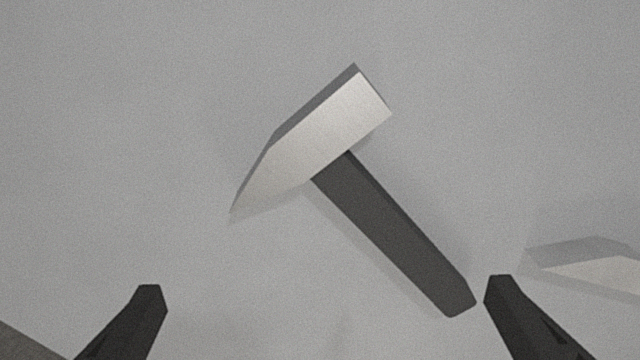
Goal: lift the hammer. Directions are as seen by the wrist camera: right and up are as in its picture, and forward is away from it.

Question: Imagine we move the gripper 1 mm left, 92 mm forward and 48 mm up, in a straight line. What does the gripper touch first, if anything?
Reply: Nothing
